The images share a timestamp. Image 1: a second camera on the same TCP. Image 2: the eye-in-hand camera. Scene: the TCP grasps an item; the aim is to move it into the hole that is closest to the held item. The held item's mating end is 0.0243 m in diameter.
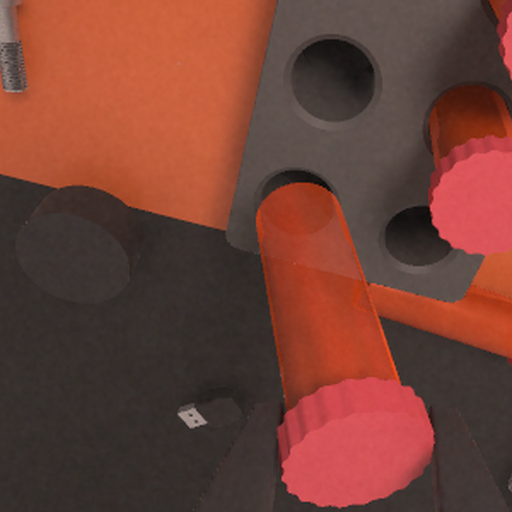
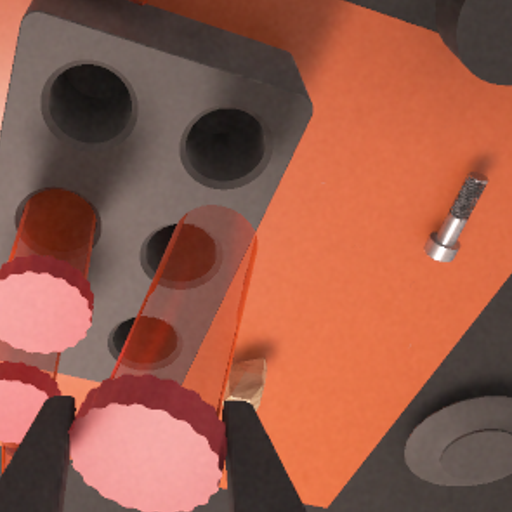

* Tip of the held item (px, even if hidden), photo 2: (215, 241)
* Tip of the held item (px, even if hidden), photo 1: (299, 217)
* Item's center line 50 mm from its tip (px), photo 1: (330, 342)
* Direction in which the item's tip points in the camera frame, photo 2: [0.22, -0.56, 0.80]
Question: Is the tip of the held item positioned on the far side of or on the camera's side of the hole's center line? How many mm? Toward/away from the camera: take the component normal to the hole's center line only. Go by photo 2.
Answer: Far side, 13.3 mm
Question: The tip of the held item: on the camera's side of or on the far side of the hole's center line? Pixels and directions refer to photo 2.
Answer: Far side
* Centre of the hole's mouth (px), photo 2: (226, 148)
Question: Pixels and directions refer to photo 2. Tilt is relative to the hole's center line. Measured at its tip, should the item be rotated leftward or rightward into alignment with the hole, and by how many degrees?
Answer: Leftward, 12°
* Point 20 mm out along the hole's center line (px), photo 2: (230, 181)
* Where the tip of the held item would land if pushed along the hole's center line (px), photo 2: (210, 188)
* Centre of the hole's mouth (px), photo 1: (297, 206)
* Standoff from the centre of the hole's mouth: 29.6 mm
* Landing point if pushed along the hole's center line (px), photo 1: (307, 168)
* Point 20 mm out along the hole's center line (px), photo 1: (291, 240)
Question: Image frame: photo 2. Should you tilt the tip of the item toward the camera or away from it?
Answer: toward
